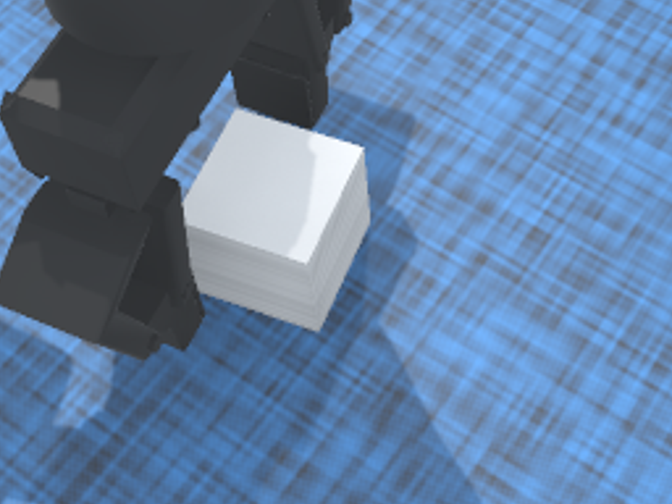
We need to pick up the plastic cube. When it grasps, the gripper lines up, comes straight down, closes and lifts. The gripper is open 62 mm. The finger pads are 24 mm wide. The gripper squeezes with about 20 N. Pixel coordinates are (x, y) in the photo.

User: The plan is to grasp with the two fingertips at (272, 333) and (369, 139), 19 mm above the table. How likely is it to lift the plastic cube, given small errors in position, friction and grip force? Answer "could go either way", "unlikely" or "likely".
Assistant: likely
